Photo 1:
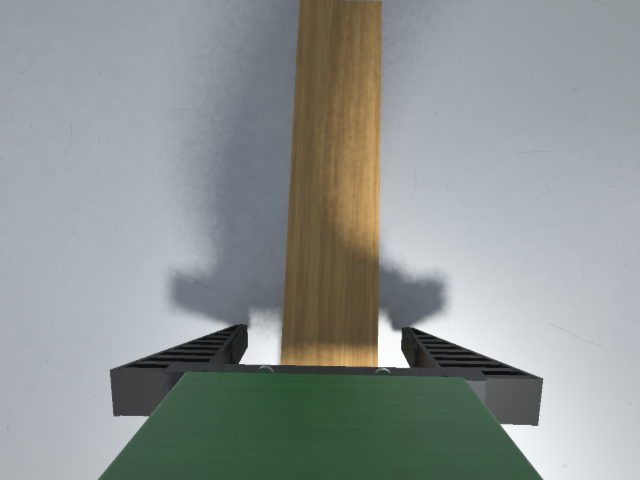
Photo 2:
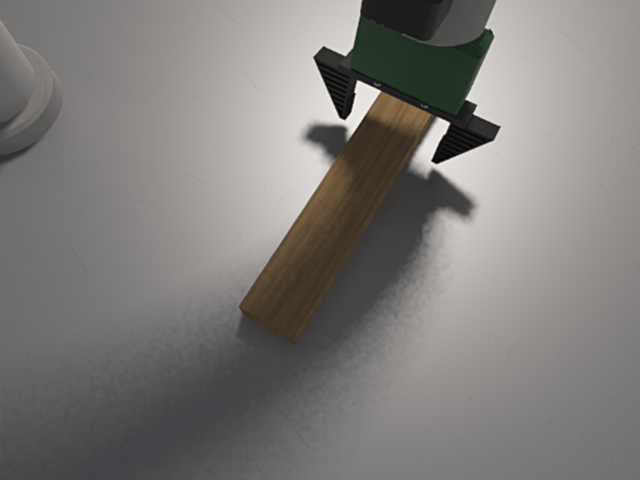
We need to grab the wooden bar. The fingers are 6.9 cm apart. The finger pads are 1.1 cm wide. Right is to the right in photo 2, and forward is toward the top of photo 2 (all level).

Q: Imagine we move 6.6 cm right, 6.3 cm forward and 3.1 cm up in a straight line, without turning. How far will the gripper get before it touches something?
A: All the way
